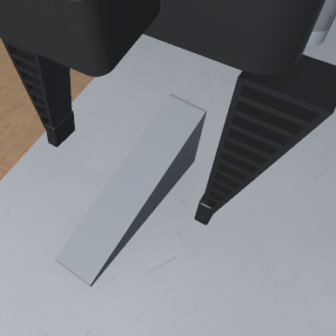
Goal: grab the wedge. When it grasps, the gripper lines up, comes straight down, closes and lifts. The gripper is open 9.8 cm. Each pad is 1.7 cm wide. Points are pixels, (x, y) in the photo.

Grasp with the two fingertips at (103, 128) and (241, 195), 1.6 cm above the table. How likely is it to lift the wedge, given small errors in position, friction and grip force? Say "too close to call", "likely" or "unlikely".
likely
